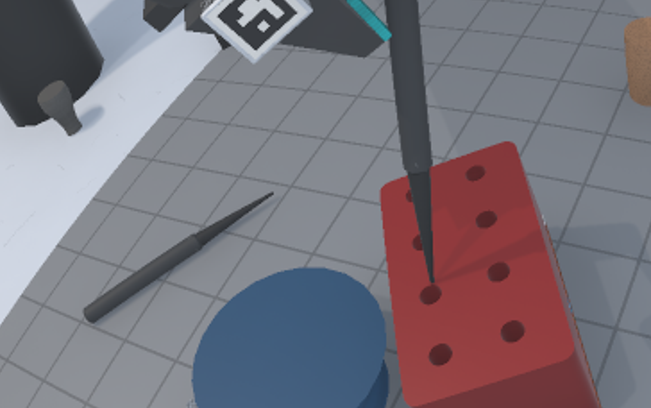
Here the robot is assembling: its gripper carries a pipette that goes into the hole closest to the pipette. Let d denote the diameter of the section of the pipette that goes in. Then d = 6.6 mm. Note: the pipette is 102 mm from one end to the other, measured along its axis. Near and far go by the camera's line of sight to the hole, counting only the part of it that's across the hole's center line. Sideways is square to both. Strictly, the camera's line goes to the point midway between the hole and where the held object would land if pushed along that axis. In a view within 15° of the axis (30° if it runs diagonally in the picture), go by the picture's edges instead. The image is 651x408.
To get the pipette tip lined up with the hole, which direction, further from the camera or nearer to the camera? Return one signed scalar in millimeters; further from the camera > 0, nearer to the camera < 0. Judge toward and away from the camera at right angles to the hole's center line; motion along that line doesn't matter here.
-3.4
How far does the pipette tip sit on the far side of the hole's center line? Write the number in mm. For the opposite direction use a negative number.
3.4
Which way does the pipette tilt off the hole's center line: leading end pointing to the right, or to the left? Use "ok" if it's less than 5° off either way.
left
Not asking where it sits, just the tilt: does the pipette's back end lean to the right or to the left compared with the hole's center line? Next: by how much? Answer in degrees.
19° right
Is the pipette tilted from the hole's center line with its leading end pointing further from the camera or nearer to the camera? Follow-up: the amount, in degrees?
9° nearer
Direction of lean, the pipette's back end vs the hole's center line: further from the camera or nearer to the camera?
further
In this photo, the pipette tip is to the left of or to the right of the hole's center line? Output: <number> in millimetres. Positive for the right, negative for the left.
2.4
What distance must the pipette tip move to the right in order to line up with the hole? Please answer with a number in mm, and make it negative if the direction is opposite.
-2.4
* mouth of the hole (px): [430, 294]
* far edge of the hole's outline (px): [425, 287]
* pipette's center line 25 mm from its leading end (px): [423, 213]
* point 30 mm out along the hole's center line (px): [392, 234]
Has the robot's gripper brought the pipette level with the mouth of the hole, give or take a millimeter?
yes
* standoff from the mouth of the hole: 0.4 mm
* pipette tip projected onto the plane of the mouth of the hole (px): [432, 283]
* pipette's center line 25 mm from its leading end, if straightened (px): [401, 232]
